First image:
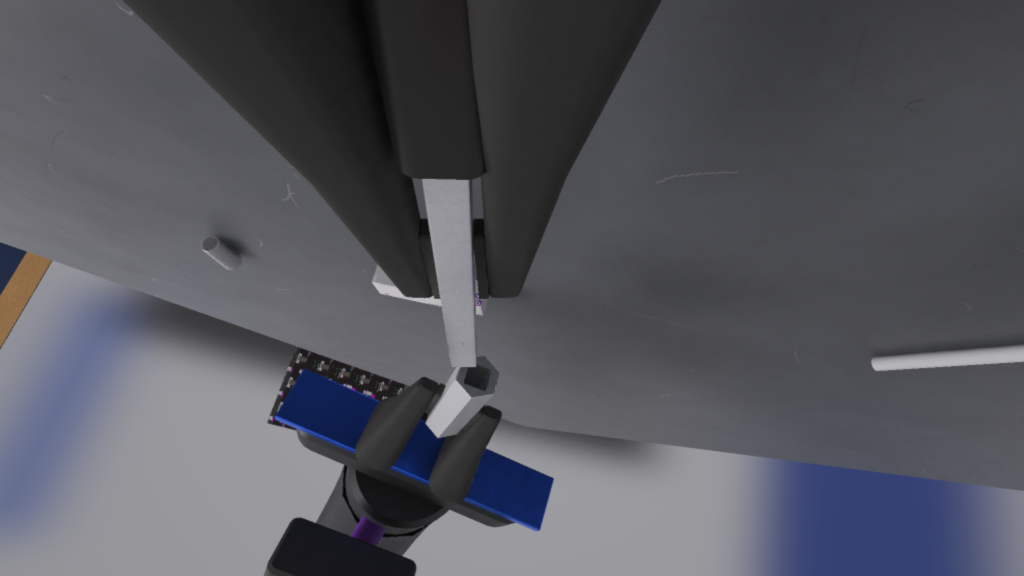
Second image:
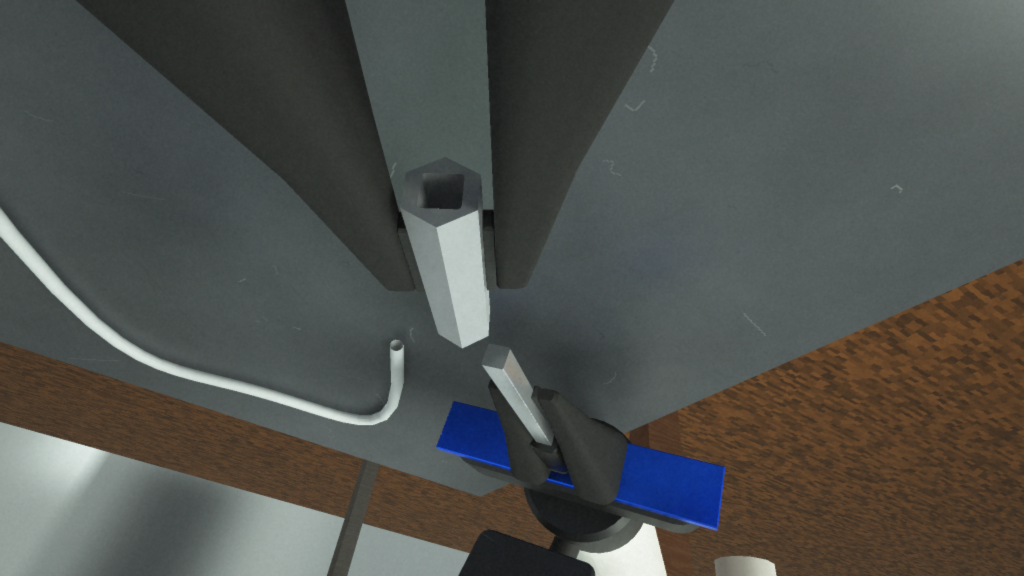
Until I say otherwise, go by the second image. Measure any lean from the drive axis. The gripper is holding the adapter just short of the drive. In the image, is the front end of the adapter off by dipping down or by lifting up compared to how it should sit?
up

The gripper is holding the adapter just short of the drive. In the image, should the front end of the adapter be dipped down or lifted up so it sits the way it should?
down

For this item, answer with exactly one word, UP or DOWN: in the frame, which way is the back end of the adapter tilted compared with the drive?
DOWN

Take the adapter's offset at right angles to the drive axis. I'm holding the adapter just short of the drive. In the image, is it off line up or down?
up

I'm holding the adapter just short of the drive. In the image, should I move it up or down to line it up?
down

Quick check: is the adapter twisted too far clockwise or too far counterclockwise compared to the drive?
counterclockwise

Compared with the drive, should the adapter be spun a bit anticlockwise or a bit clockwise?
clockwise

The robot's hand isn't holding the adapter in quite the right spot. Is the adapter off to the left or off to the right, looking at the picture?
It's off to the left.

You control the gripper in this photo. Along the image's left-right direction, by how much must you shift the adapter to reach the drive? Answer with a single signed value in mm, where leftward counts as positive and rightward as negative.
-3.0 mm

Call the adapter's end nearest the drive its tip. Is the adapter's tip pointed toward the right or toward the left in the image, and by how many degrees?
Toward the left, 14°
